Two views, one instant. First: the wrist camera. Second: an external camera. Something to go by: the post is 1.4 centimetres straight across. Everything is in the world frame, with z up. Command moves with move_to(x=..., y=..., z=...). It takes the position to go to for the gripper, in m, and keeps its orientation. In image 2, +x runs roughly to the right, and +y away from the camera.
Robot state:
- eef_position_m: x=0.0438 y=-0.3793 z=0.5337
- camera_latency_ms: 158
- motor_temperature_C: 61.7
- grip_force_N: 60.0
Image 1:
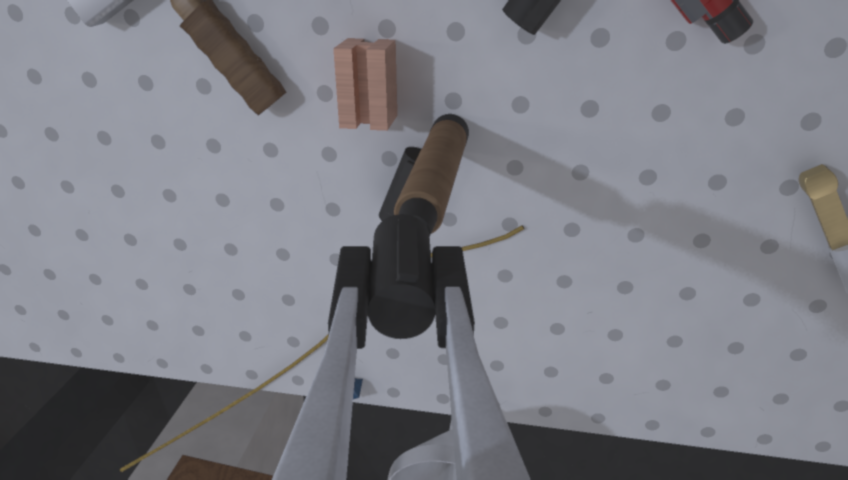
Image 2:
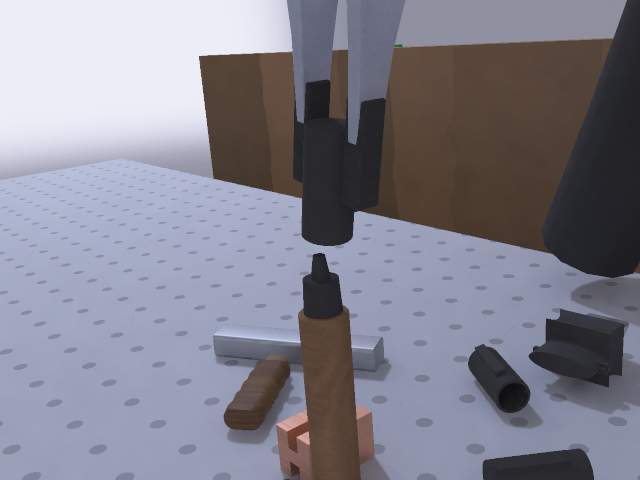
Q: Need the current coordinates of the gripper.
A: x=0.0438 y=-0.3793 z=0.5337

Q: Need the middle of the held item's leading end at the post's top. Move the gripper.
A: move_to(x=0.0409, y=-0.3832, z=0.5278)

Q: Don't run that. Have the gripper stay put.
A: move_to(x=0.0438, y=-0.3793, z=0.5337)
